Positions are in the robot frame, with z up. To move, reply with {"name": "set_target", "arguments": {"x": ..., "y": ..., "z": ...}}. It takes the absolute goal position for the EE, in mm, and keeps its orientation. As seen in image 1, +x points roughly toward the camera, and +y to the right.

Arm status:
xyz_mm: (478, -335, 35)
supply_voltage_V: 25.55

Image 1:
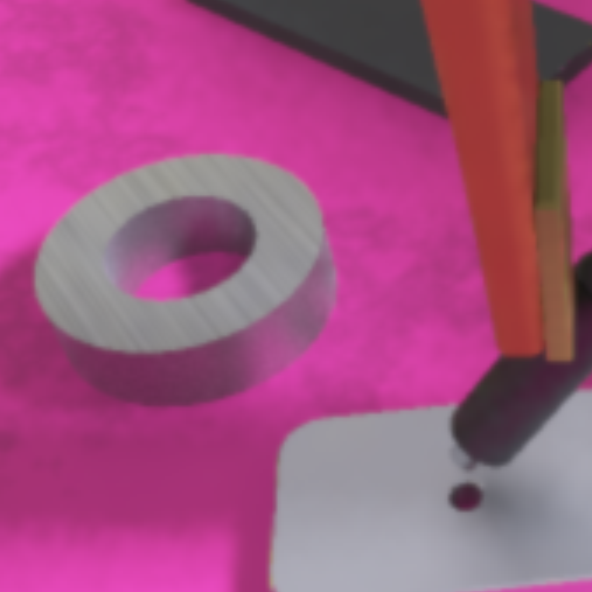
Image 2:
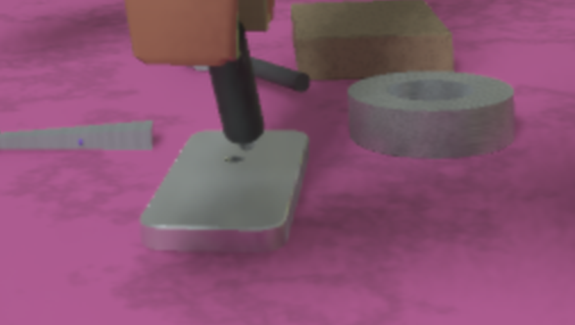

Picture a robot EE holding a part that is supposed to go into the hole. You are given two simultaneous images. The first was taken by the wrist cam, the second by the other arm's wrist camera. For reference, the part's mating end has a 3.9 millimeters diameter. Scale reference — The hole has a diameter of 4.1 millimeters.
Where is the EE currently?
(478, -335, 35)

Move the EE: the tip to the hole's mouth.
{"name": "set_target", "arguments": {"x": 481, "y": -335, "z": 32}}

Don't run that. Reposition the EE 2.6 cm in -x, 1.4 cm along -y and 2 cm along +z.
{"name": "set_target", "arguments": {"x": 452, "y": -349, "z": 55}}
